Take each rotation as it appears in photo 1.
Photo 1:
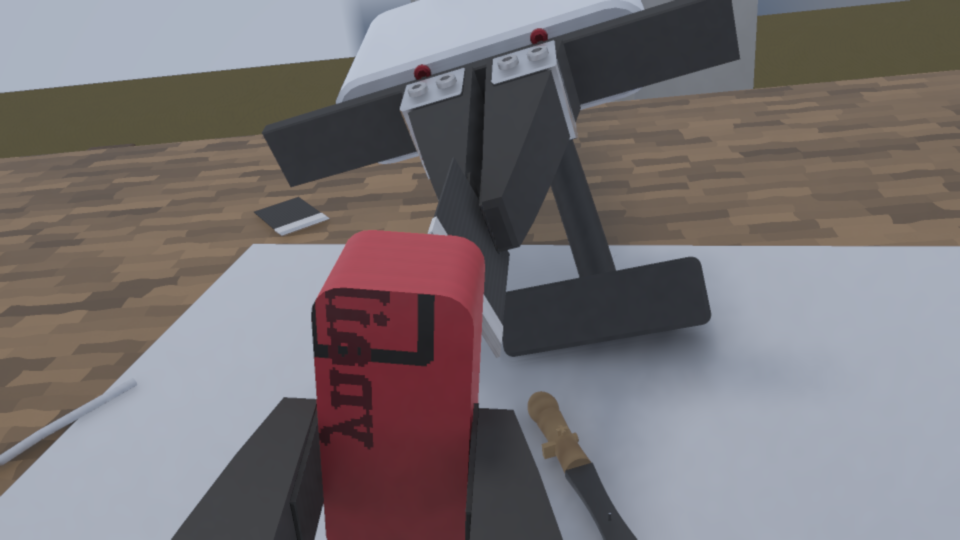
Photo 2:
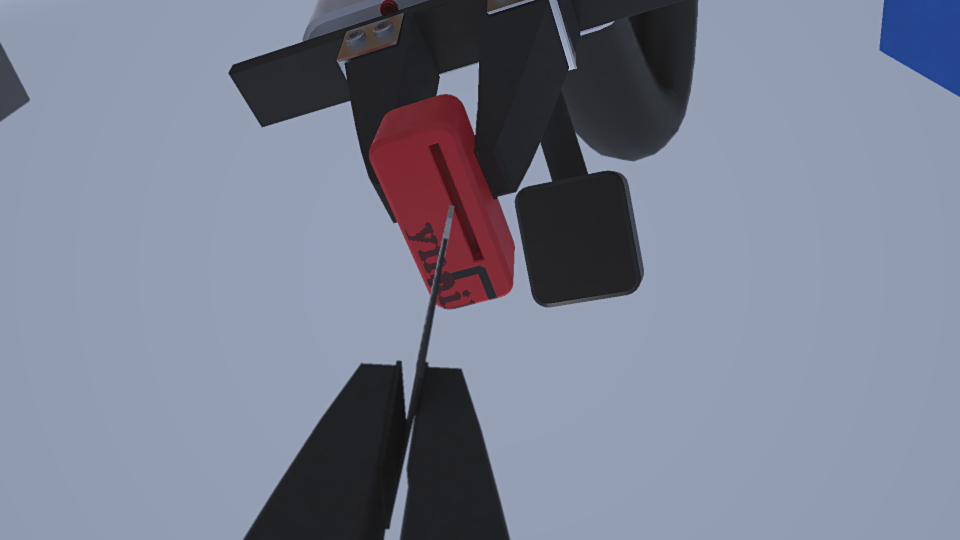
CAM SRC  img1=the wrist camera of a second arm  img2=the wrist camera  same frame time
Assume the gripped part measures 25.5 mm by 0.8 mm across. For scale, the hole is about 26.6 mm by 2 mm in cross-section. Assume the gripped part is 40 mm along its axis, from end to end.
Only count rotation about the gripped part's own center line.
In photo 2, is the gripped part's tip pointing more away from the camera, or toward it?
away
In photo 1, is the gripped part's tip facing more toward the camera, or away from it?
toward
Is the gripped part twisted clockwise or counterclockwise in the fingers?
counterclockwise
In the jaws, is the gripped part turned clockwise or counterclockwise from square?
counterclockwise
